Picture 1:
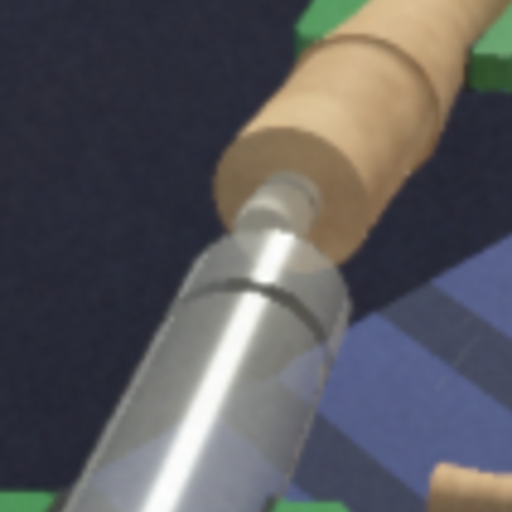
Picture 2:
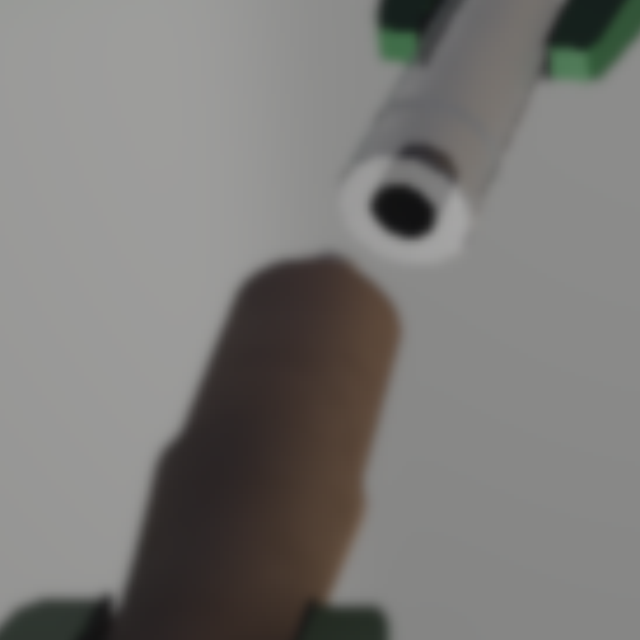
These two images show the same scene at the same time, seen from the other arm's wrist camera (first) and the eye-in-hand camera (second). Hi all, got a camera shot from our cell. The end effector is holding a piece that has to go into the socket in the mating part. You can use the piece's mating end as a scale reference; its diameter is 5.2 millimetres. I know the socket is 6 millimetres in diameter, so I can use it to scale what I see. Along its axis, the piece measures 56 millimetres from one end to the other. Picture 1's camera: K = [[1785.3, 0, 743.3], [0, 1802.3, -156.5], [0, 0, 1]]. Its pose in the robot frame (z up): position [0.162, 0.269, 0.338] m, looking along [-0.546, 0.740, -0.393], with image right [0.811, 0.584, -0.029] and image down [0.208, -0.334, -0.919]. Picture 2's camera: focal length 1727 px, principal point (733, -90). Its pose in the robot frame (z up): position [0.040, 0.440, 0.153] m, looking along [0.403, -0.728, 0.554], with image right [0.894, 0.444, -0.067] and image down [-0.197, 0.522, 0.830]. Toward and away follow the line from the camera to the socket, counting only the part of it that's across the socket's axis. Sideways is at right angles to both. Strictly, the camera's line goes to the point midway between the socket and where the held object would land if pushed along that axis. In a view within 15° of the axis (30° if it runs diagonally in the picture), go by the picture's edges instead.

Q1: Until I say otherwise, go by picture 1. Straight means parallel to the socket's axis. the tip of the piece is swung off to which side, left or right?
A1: left

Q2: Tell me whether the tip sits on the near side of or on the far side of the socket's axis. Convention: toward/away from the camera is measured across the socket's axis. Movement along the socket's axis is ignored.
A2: Far side

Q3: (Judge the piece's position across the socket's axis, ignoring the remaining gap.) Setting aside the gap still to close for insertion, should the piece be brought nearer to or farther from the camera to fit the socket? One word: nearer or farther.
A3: nearer
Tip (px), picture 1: (264, 235)
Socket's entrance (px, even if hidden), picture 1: (269, 299)
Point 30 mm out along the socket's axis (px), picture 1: (353, 110)
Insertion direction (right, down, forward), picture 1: [0.00, 0.32, -0.95]
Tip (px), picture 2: (332, 276)
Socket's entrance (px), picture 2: (403, 211)
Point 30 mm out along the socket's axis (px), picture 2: (262, 482)
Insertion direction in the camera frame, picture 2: [0.16, -0.47, 0.87]
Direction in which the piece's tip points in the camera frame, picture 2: [0.01, -0.47, 0.88]
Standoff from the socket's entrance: 9 mm
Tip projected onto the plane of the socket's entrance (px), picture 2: (371, 204)
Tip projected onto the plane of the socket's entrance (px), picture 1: (231, 302)

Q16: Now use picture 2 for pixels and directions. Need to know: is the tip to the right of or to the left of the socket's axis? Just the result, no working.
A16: Left

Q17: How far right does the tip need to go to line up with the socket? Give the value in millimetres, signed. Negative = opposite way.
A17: +3
